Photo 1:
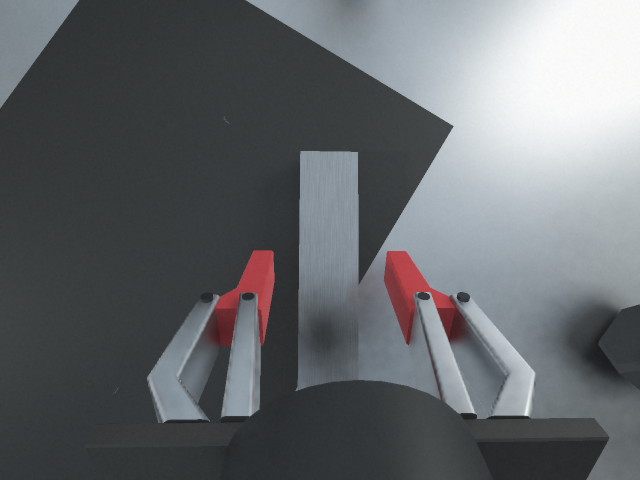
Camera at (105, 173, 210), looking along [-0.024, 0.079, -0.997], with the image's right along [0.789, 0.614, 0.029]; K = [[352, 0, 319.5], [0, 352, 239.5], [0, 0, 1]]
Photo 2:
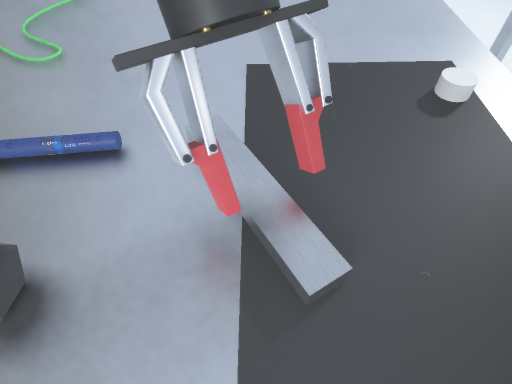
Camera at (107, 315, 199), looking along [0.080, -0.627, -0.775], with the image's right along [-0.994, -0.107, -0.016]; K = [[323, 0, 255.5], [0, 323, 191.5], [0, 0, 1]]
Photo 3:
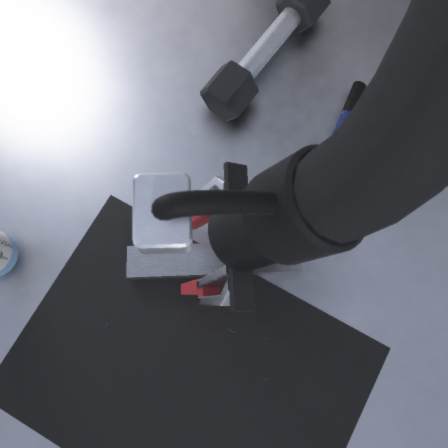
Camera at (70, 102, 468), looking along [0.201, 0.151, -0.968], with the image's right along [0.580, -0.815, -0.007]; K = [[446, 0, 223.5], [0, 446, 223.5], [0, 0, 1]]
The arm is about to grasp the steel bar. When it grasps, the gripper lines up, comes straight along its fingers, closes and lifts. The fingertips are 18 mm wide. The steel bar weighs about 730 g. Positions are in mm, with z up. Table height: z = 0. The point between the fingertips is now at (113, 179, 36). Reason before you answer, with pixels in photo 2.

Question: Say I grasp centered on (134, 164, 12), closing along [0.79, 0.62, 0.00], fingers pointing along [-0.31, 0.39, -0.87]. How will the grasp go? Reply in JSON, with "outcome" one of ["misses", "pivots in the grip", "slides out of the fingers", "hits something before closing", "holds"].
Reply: Open fingertips: (212, 208) and (275, 177)
Their height above the table: 12 mm
Way in: clear.
The fingers overlap it by 10 mm from their tips.
Width at the pads: 32 mm
Once gripped, the pads press on it head-on.
Weight: about 730 g
Center of mass: (253, 191)
The pads can hold that.
Answer: {"outcome": "holds"}
